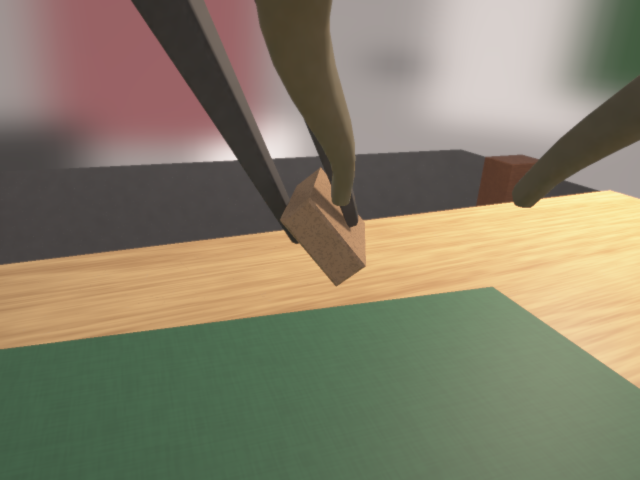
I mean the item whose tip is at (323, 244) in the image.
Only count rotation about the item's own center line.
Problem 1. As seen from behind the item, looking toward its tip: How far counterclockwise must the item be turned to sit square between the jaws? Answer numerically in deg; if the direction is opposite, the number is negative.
17.9

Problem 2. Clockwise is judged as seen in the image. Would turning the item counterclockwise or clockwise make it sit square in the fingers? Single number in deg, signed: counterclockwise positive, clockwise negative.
-17.9
